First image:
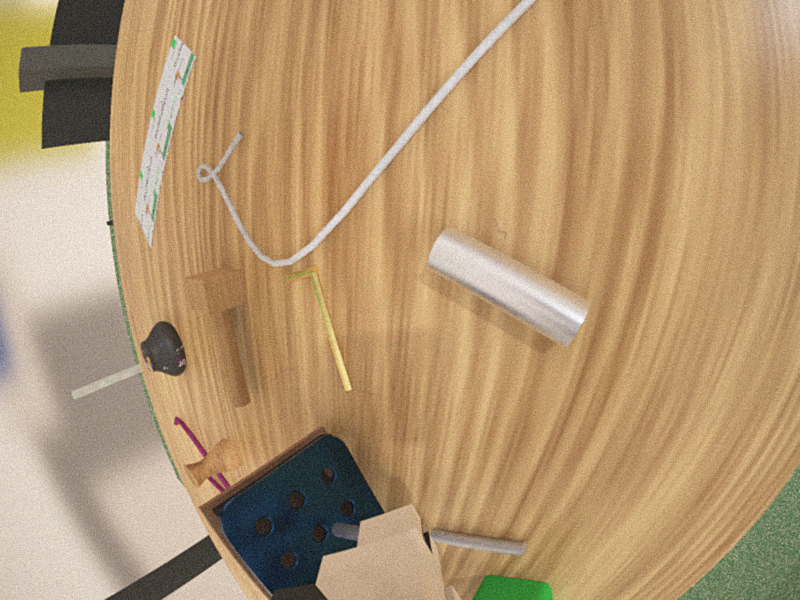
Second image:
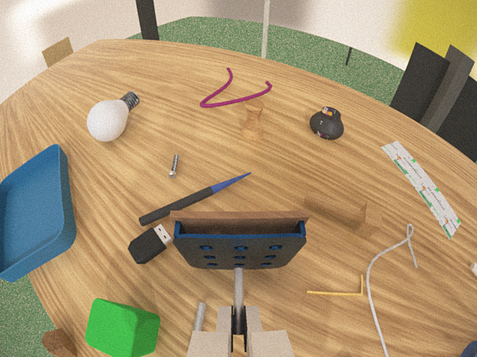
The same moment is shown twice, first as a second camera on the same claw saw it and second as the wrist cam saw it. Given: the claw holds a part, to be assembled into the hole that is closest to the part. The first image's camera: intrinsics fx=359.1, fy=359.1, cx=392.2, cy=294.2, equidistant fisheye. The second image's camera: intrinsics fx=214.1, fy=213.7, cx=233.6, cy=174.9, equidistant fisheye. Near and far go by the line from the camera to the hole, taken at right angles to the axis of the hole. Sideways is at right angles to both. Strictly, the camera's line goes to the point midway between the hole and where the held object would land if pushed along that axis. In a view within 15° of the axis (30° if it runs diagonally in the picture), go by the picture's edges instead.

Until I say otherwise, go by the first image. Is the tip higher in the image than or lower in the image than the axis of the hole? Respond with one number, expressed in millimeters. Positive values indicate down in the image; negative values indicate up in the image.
-4.2
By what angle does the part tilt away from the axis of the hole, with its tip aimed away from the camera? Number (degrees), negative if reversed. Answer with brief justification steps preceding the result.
Tip at (337,529)
10 mm back along its center line: (352,532)
If it were straight, that would be at (351,532)
The difference has a component of 0.7 px away from the camera
At about 1.75 px/mm, that's 0.7 / 1.75 = 0.4 mm
Its rear end leans asin(0.4 / 10) = 2° that way, so its tip points toward the camera
Final answer: -2
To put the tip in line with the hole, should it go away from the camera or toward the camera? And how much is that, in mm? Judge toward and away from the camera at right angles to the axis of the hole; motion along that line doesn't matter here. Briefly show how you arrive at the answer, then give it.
The first image: tip at (337,529), hole at (320,533)
The second image: tip at (239,268), hole at (240,257)
Let g be the gap along the axis, d the offset away from the first image's camera, and s the offset downward in the first image
s ≈ -4.2 mm
In the first image it looks 7.0 mm out along the axis: 0.59 g + 0.81 d + 0.02 s = 7.0
In the second image it looks 7.8 mm out along the axis: 0.96 g + 0.16 d - 0.22 s = 7.8
Solving: g = 6.5 mm, d = 4.0 mm
Final answer: toward, 4.0 mm
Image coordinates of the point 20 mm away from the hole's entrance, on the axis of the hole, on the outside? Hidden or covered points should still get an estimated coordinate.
(347,541)
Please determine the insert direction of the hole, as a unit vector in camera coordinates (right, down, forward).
[-0.72, 0.33, 0.61]
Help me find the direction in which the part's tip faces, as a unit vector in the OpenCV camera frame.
[-0.75, 0.33, 0.58]
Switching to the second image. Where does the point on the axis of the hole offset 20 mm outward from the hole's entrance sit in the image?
(240,286)
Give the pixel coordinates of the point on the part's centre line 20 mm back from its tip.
(238,296)
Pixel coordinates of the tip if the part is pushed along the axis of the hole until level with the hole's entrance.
(238,259)
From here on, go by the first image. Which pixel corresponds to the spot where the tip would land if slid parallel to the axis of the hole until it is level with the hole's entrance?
(329,527)
